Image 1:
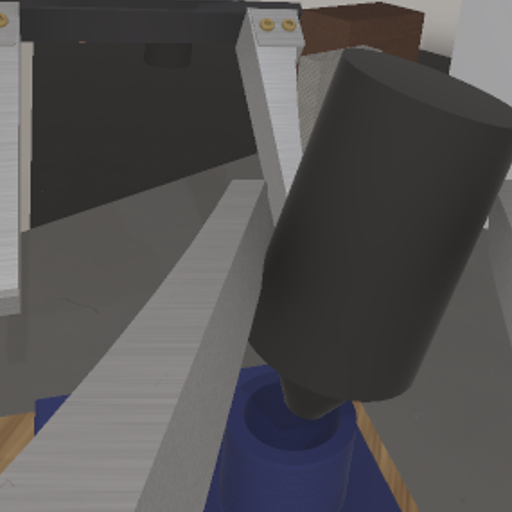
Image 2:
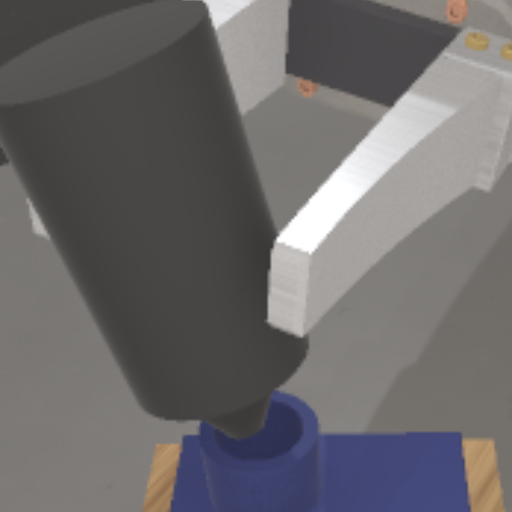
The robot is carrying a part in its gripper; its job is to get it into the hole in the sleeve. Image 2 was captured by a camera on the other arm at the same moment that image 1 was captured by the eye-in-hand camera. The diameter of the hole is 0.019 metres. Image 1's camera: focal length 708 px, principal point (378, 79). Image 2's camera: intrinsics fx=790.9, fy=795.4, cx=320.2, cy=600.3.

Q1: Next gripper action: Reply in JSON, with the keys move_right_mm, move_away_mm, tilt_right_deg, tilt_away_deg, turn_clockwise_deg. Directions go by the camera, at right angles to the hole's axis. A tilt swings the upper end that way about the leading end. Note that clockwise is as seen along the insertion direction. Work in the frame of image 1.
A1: {"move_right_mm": -2.1, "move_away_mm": -1.4, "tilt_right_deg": -13, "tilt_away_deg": -3, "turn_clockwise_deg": 0}
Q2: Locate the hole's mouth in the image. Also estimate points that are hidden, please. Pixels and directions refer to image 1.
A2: (292, 413)
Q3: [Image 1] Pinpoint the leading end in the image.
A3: (304, 403)
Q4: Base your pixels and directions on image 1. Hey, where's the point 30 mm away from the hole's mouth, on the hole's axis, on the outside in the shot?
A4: (310, 278)
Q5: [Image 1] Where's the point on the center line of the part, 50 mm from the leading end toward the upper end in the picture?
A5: (397, 180)
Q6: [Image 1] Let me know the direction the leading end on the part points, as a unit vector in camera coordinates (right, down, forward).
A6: [-0.36, 0.91, 0.20]
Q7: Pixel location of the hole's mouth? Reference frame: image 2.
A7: (258, 429)
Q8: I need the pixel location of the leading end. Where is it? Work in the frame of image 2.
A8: (245, 425)
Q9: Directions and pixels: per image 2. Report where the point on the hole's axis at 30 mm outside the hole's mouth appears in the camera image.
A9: (242, 300)
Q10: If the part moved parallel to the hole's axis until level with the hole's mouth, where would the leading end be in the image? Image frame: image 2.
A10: (246, 430)
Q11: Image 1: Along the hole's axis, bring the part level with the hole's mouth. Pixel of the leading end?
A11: (304, 409)
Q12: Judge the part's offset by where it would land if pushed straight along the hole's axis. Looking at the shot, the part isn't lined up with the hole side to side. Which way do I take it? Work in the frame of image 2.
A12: Right
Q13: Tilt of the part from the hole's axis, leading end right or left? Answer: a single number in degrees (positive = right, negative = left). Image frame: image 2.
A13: 12
